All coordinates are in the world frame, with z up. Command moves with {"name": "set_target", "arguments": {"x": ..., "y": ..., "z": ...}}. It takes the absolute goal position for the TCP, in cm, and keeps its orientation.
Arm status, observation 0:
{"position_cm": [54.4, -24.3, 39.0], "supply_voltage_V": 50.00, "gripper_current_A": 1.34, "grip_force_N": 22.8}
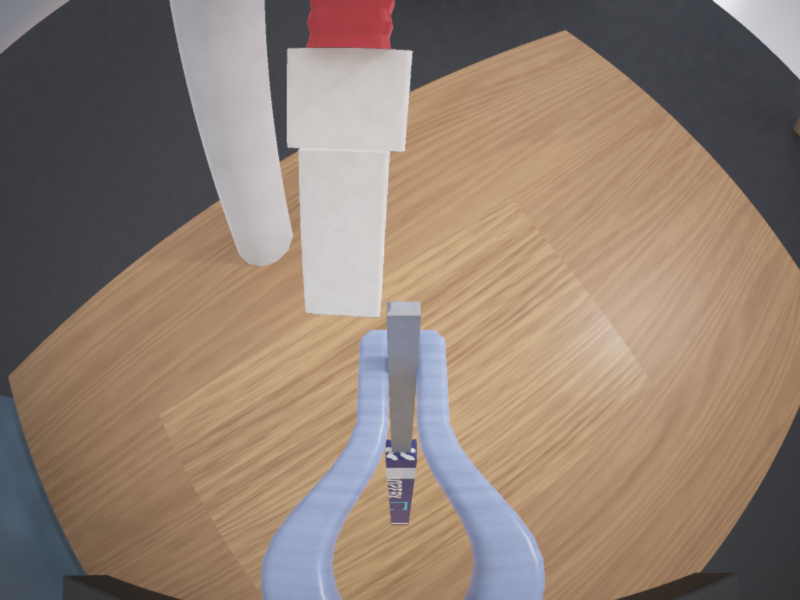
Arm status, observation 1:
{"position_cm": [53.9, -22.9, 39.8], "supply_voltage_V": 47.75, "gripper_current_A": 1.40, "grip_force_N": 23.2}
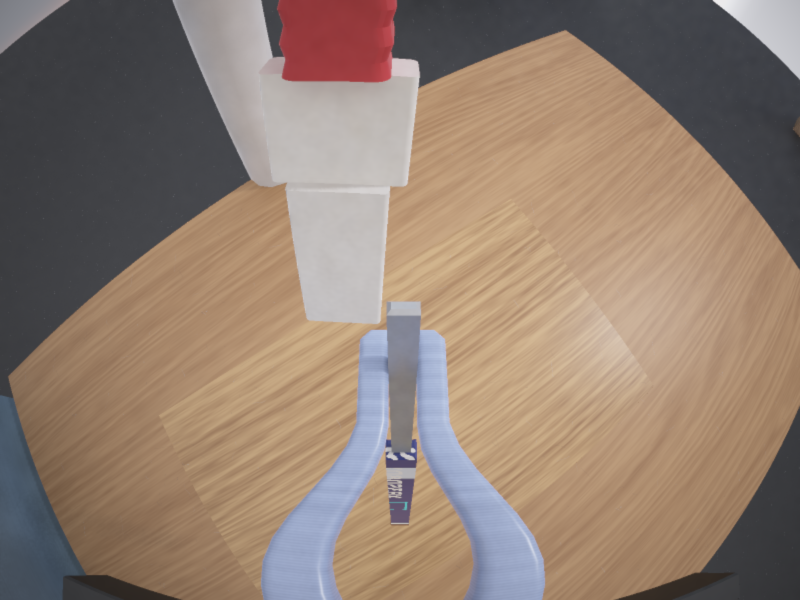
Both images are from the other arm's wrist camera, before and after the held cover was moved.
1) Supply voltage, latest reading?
47.75 V
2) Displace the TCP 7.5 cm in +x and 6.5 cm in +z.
{"name": "set_target", "arguments": {"x": 61.4, "y": -22.9, "z": 46.3}}
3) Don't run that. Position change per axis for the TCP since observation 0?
[-0.5, 1.4, 0.8]
